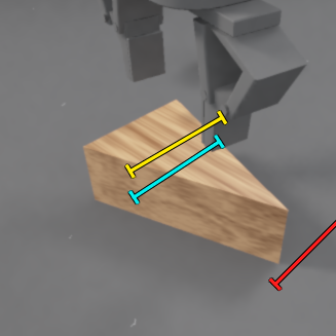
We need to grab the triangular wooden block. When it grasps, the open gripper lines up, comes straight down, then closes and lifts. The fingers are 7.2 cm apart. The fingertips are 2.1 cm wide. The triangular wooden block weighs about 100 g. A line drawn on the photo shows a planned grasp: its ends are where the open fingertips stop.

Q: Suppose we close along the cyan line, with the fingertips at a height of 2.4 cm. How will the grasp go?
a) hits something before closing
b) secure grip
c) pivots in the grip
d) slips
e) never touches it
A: b
